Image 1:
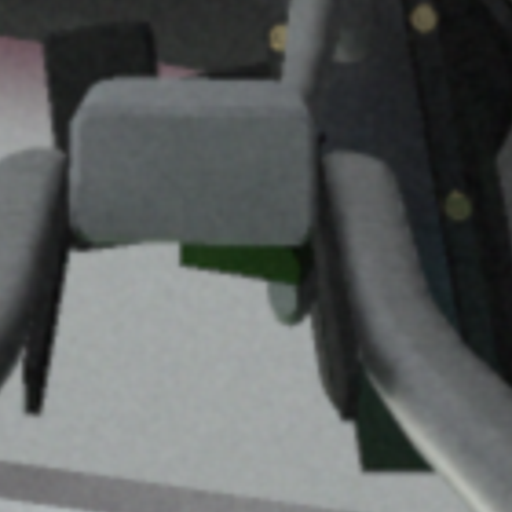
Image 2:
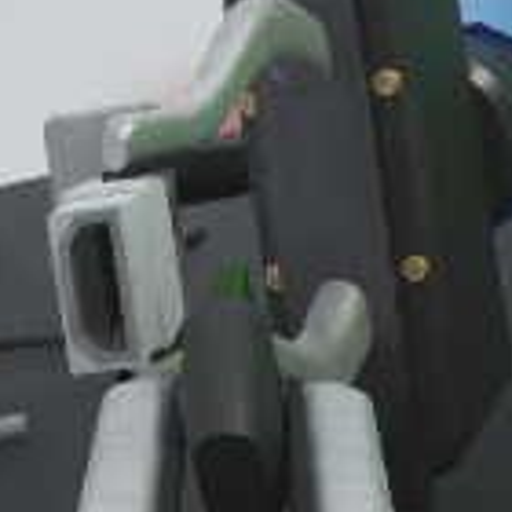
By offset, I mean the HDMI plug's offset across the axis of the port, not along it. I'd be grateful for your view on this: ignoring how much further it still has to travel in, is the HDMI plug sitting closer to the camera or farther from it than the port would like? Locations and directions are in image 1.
farther
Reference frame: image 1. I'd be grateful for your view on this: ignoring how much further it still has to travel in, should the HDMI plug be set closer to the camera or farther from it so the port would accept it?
closer
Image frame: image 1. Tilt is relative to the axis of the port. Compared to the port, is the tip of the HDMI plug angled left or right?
Left.
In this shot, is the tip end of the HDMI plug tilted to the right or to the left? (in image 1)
It's tilted to the left.
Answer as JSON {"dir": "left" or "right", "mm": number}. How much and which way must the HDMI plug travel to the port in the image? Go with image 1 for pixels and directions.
{"dir": "left", "mm": 3.8}
